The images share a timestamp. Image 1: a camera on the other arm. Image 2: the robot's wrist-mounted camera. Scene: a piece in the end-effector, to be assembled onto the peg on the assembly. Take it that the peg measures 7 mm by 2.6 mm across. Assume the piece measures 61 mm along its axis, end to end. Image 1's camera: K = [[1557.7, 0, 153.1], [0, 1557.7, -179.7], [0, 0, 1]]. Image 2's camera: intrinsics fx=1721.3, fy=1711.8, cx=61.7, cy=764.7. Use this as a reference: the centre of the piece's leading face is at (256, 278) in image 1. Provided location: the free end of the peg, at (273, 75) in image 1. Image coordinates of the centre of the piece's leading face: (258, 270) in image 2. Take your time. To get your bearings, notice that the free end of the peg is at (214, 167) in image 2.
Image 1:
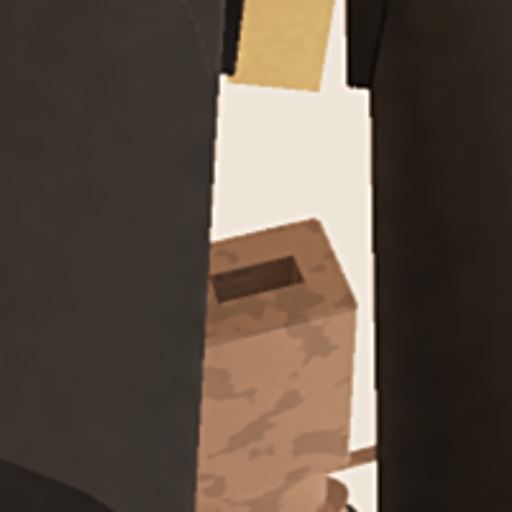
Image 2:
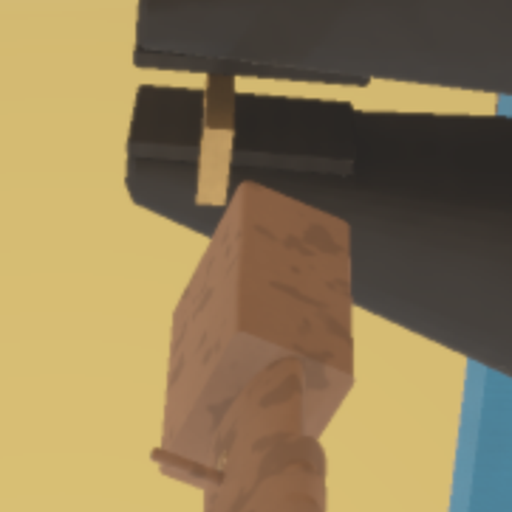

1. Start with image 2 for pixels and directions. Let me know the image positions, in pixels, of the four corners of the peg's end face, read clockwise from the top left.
(204, 128), (233, 130), (224, 205), (196, 203)
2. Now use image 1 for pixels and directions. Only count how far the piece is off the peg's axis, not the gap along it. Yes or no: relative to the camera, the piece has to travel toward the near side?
No
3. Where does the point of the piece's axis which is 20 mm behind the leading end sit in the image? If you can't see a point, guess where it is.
(256, 425)
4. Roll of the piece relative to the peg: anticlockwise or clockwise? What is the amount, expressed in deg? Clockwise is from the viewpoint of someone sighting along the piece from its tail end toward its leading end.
19.5 degrees clockwise
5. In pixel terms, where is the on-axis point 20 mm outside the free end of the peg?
(247, 247)
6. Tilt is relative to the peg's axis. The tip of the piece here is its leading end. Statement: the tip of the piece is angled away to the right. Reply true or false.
false
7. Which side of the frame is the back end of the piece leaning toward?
Right
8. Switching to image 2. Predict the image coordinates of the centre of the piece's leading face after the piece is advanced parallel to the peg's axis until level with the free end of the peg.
(259, 178)
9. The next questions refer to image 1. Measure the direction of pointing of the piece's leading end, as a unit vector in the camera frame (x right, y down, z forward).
[-0.04, -0.81, -0.58]
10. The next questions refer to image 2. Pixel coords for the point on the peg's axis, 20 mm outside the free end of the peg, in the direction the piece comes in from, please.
(209, 265)
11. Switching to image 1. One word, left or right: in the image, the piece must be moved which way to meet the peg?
left
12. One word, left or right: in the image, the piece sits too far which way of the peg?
right
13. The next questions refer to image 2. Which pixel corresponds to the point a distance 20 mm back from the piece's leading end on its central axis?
(254, 413)
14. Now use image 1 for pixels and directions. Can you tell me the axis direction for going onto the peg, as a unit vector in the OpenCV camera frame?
[0.06, -0.81, -0.58]
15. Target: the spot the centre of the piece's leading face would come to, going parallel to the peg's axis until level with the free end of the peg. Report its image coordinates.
(281, 116)
